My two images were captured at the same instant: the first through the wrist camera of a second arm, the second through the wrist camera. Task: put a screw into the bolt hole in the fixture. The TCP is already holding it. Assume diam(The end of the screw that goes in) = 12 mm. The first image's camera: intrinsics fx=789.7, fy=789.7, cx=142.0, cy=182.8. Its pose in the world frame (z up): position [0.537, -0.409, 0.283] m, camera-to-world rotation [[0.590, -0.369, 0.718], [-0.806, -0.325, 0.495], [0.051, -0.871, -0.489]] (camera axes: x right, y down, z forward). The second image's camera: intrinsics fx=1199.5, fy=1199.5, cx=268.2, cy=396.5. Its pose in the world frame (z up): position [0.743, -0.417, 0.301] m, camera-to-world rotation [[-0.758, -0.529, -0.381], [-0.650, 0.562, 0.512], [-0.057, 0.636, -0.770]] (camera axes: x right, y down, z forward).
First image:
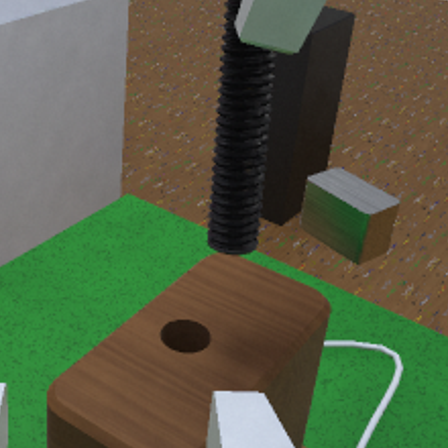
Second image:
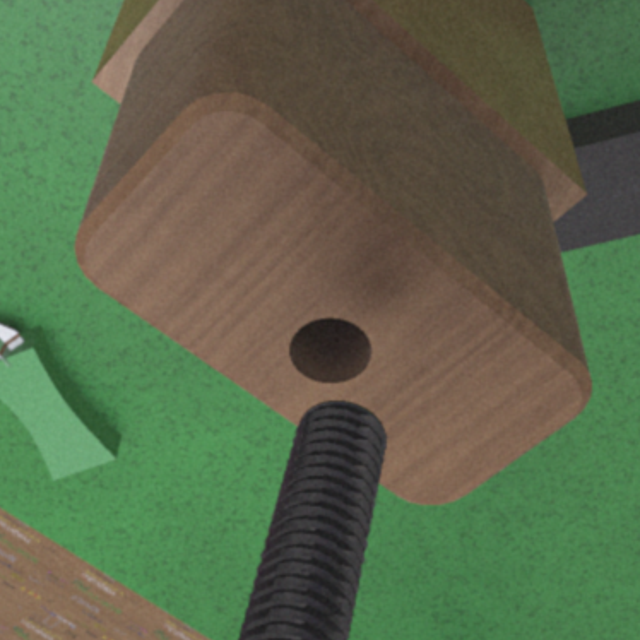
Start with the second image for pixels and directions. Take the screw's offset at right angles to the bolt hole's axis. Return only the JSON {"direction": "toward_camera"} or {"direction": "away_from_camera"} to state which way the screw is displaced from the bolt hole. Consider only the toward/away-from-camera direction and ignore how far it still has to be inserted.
{"direction": "toward_camera"}

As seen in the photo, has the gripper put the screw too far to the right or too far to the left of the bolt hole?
It has put it too far to the right.

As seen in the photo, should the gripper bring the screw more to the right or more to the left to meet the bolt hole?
It should bring it more to the left.

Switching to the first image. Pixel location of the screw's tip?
(232, 244)

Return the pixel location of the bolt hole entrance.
(185, 335)

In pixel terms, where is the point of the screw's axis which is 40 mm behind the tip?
(246, 72)

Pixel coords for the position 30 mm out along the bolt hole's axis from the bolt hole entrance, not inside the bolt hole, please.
(195, 234)

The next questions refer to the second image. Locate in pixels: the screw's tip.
(342, 432)

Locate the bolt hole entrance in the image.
(330, 351)

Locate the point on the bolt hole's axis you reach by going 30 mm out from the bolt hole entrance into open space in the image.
(326, 487)

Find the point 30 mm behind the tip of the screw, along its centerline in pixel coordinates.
(301, 607)

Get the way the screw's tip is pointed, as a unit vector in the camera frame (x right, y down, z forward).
[0.20, -0.63, 0.75]

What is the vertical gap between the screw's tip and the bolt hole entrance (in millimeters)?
28.2 mm

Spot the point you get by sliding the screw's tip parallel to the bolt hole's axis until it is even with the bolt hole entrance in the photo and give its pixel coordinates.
(344, 307)

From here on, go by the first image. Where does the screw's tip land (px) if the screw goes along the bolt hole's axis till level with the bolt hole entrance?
(220, 340)
